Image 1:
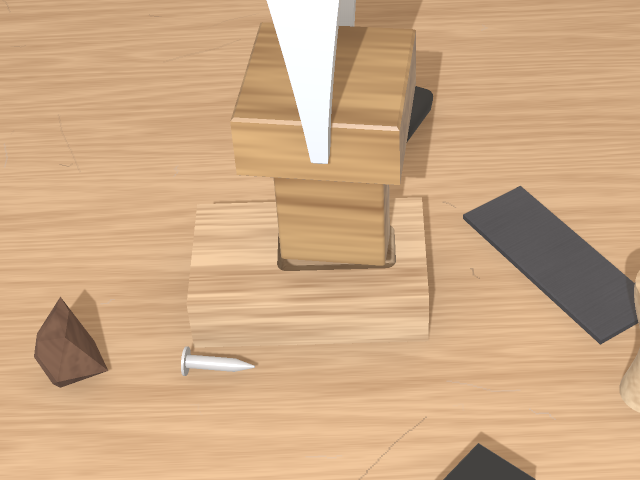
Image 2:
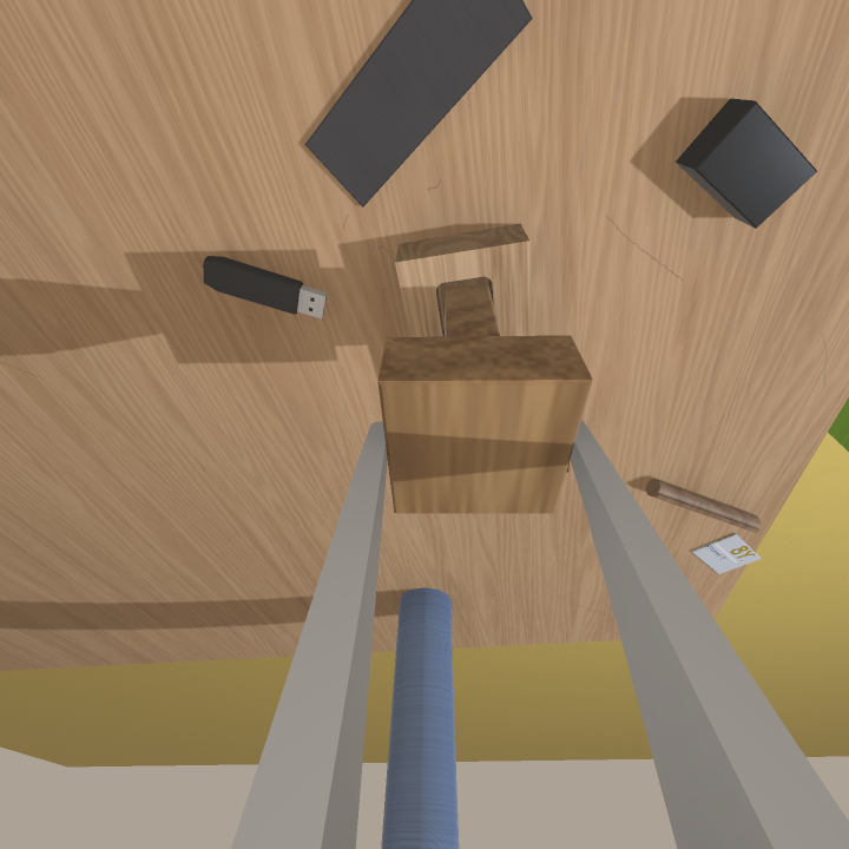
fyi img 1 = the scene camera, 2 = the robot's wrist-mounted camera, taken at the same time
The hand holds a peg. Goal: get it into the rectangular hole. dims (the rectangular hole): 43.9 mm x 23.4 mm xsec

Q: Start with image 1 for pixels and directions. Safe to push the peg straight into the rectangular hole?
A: Not yet. Roll the peg 8.0° counterclockwise, as seen from its rear end. Then guide it straight in.
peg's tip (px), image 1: [335, 244]
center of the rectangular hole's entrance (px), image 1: [336, 247]
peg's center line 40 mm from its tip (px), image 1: [331, 164]
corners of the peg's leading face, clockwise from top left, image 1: [288, 224], [390, 231], [384, 265], [280, 258]
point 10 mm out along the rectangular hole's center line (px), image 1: [335, 227]
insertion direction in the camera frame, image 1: [0.05, 0.72, 0.70]
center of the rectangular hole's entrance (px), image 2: [468, 328]
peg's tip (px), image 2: [465, 329]
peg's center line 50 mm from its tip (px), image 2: [472, 396]
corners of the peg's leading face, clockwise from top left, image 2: [444, 286], [489, 285], [483, 366], [444, 366]
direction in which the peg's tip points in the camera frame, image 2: [0.02, -0.65, 0.76]
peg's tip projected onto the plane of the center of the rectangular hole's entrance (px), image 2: [465, 328]
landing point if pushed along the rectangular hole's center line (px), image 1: [335, 245]
